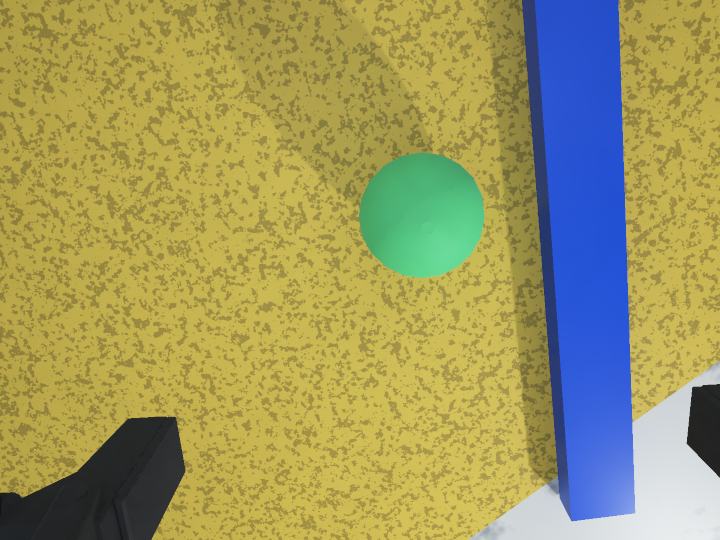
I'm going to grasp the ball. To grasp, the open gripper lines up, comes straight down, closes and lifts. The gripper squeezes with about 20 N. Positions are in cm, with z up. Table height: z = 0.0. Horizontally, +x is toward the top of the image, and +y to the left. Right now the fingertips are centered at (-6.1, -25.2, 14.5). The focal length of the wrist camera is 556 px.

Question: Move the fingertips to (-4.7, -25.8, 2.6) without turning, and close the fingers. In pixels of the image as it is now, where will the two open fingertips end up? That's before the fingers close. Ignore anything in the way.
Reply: (284, 251) and (548, 234)

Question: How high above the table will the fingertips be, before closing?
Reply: 2.6 cm

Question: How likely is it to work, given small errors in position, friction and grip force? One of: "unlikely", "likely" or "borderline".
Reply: likely
